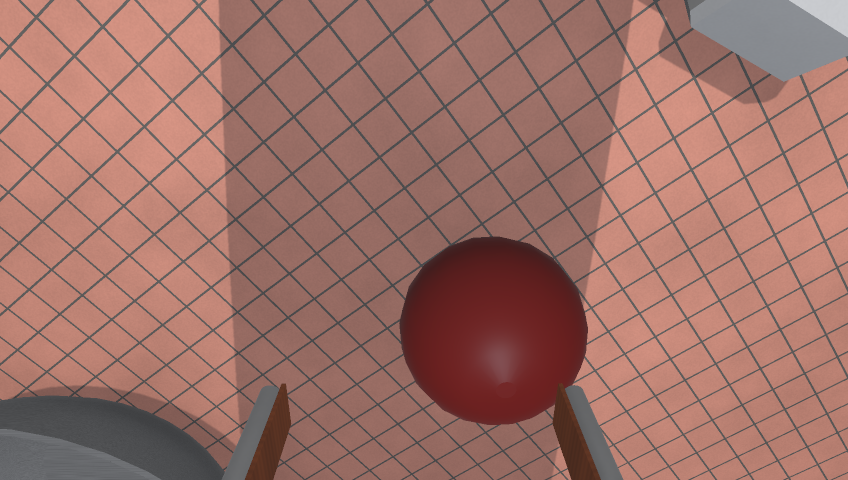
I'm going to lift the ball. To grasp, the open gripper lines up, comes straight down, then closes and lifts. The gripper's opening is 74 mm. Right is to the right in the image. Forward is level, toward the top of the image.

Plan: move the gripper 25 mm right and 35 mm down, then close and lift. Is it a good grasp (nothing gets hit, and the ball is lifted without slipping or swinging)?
Yes.

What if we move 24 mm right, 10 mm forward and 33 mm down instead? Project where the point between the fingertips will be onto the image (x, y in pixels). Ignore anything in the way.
(495, 309)

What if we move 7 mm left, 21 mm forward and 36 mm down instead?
(400, 274)

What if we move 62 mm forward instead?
(421, 189)
